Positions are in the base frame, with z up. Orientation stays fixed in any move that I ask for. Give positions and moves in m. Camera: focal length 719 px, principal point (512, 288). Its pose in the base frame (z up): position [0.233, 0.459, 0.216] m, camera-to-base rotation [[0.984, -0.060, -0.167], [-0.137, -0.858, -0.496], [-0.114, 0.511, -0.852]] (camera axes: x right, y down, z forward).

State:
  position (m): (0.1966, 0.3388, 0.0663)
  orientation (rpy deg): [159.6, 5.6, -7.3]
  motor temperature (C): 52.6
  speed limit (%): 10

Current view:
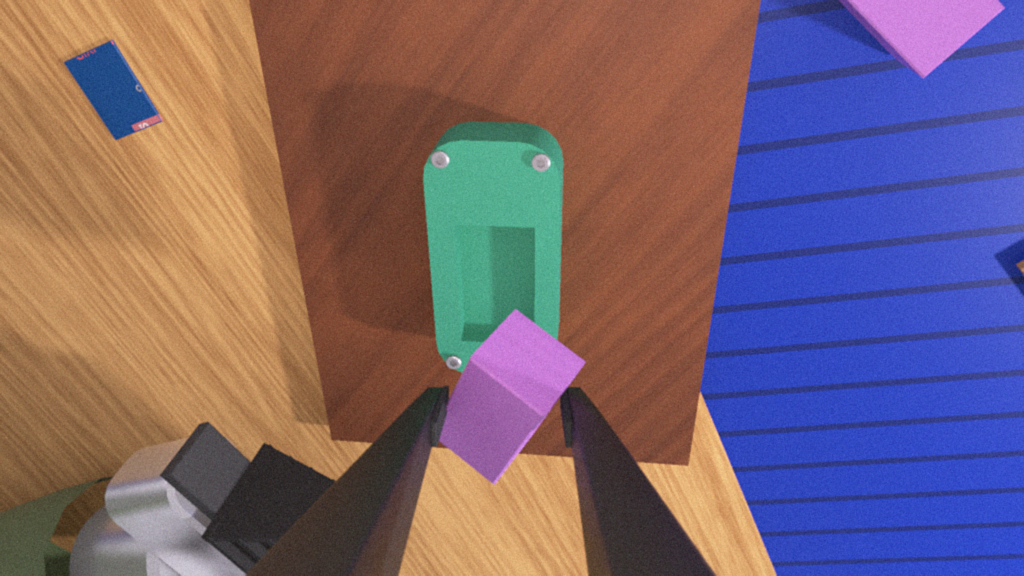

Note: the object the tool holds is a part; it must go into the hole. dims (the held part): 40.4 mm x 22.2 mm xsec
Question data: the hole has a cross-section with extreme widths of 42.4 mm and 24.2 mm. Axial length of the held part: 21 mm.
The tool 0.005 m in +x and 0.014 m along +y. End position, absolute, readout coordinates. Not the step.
(0.2016, 0.3528, 0.0663)
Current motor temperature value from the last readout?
52.6 C
